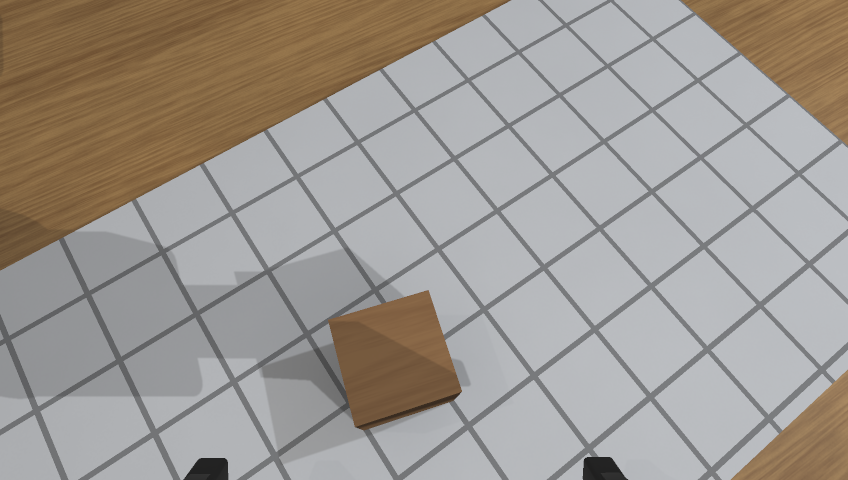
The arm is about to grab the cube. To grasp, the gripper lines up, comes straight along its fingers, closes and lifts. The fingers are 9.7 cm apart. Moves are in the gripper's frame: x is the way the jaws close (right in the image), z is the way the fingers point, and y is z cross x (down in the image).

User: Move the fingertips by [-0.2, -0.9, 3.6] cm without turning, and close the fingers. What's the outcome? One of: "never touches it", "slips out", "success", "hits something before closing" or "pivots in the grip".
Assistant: success

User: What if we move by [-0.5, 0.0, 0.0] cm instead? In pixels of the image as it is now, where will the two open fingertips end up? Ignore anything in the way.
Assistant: [209, 469] and [564, 468]
